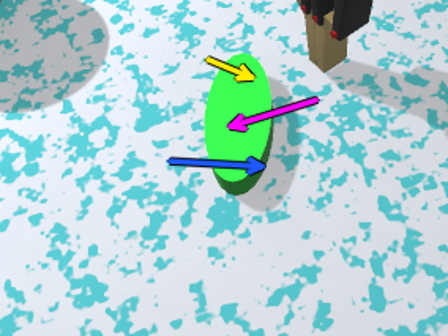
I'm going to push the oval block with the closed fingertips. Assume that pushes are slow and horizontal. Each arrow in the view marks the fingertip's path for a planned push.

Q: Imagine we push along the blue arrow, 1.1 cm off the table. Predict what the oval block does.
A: It slides, and turns counterclockwise by about 45° (seen from above).
